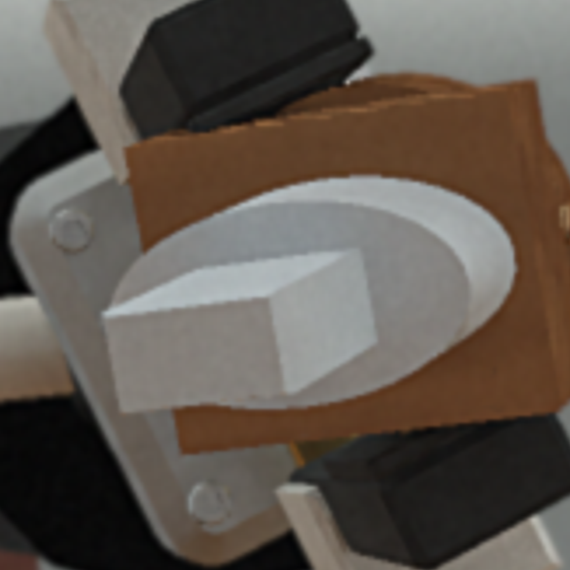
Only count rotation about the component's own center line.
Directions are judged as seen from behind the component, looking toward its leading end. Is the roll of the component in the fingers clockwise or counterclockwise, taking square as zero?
counterclockwise
